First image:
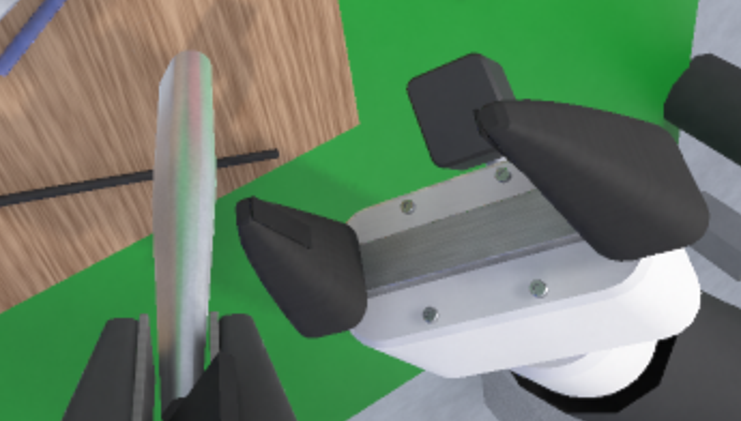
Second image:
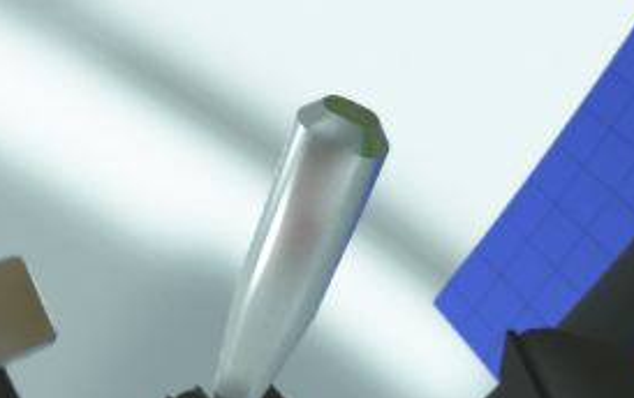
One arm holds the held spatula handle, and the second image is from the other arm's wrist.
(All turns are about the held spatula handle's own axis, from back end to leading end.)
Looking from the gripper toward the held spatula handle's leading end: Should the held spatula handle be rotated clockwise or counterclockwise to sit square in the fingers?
counterclockwise
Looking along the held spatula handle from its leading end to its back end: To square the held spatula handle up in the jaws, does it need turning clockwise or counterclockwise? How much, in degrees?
clockwise, 27°
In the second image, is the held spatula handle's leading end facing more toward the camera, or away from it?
toward
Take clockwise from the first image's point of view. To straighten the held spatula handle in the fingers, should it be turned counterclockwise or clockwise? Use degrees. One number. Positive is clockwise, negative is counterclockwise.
-27
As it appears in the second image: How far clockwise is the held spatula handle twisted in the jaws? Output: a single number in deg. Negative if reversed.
-27
